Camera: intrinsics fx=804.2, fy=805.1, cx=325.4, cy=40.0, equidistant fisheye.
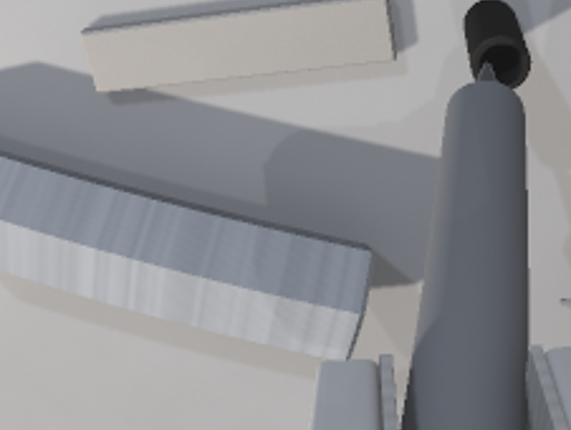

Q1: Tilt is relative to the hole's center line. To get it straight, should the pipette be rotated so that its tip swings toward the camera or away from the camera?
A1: Away from the camera

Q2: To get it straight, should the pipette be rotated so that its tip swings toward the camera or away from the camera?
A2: Away from the camera

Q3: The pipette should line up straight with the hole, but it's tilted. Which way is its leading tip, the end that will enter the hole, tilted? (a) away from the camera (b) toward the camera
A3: b

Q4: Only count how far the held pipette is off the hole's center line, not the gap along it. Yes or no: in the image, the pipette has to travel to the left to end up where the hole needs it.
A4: No

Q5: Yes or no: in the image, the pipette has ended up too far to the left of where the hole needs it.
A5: Yes

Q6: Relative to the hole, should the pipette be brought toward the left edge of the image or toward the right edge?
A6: It should be brought toward the right edge.

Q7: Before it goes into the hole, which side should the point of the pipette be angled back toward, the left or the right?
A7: It should be angled back toward the left.

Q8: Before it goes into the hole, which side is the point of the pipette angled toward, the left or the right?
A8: It's angled toward the right.
